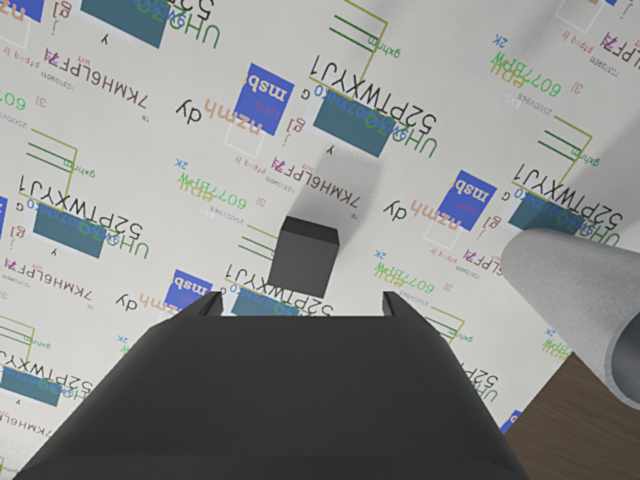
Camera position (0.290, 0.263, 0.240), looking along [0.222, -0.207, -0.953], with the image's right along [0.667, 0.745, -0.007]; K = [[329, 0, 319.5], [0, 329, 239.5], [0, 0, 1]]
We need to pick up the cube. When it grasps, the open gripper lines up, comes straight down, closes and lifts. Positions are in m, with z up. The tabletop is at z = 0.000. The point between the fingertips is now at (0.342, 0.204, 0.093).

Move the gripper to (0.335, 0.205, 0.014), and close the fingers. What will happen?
It's held firmly, and lifts cleanly.

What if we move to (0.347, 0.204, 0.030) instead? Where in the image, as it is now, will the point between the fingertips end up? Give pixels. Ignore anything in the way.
(312, 260)

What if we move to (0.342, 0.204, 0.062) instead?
(305, 274)
